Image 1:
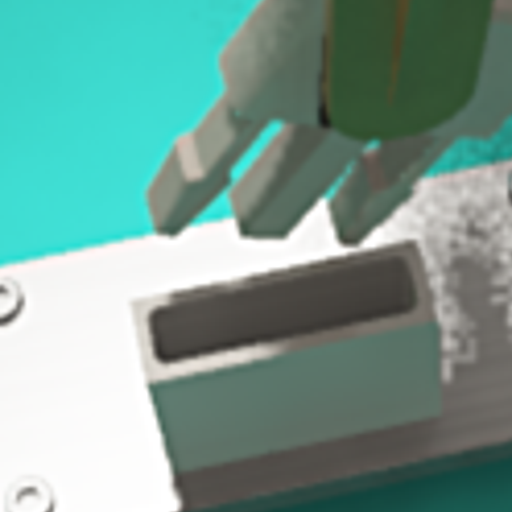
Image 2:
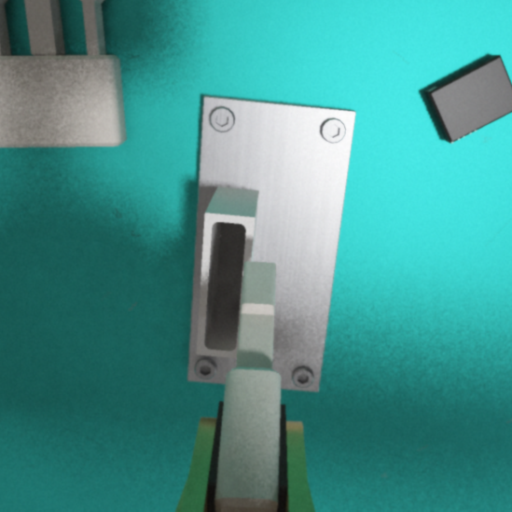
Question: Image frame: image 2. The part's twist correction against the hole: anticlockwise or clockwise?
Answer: The twist correction is clockwise.
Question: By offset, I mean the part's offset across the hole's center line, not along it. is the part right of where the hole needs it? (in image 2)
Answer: yes
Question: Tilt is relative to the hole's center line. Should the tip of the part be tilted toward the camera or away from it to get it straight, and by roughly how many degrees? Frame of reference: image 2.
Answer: Away from the camera, 32.0°
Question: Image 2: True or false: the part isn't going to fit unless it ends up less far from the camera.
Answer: False
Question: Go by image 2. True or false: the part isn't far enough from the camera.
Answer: True
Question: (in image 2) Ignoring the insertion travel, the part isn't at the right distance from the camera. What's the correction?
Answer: Move it farther from the camera.
